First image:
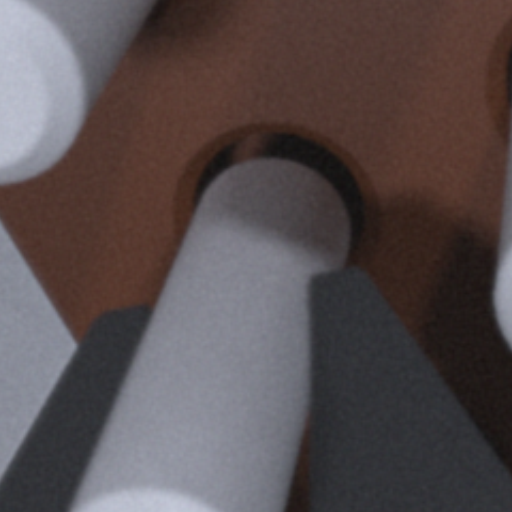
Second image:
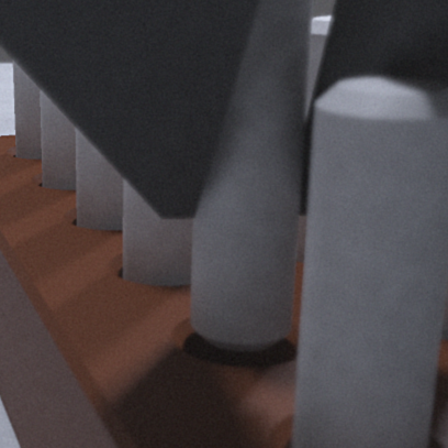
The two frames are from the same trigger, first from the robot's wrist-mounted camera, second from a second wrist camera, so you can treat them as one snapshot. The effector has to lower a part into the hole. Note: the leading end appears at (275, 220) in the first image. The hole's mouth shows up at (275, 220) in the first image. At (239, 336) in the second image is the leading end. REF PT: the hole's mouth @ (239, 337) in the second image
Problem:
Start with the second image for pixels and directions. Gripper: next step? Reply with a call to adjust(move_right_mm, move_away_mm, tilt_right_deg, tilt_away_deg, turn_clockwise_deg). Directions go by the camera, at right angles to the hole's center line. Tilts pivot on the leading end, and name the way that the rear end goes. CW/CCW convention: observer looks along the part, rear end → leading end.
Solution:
adjust(0.0, 0.0, 0, 0, 0)
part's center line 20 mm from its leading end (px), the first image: (229, 361)
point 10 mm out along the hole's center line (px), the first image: (253, 285)
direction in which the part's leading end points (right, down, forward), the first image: [0.22, -0.53, 0.82]
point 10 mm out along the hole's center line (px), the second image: (243, 252)
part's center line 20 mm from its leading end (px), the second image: (248, 159)
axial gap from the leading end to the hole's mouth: 0 mm
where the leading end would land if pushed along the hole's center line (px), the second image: (239, 337)
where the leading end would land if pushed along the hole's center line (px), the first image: (276, 219)
